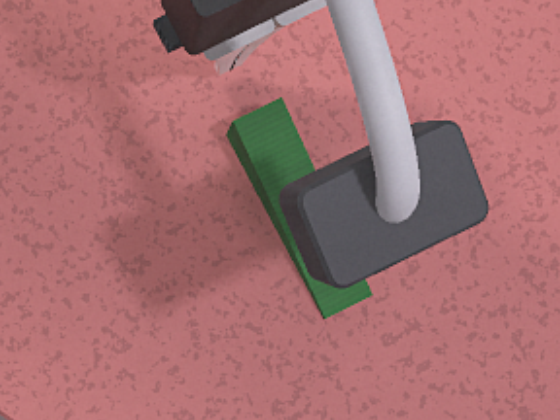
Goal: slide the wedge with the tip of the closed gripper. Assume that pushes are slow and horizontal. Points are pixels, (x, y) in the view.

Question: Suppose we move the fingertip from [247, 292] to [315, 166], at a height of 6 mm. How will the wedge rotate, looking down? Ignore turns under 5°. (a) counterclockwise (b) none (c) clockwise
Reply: a
